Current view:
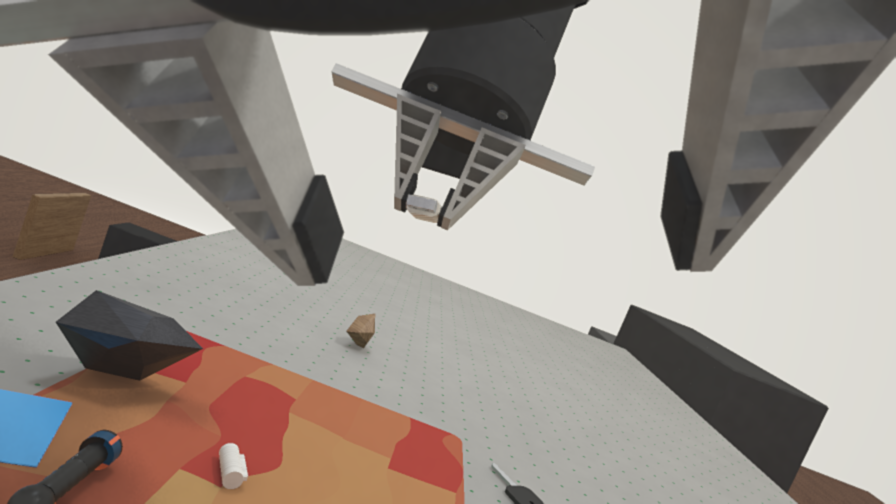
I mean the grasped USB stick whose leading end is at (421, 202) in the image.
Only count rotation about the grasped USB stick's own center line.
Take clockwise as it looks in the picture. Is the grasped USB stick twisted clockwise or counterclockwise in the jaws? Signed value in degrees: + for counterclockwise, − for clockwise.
10
